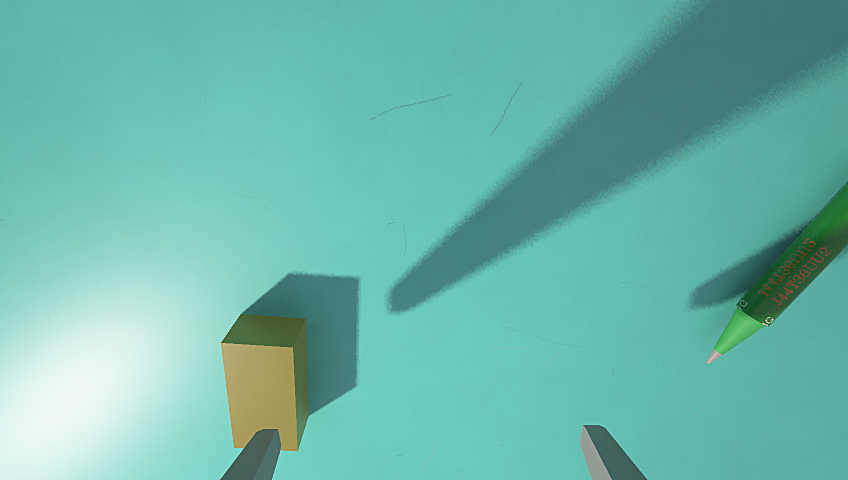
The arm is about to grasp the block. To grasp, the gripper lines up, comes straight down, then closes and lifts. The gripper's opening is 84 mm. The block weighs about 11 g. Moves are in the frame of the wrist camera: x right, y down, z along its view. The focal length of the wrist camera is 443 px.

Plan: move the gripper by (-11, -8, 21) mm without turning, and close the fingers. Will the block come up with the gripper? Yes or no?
No
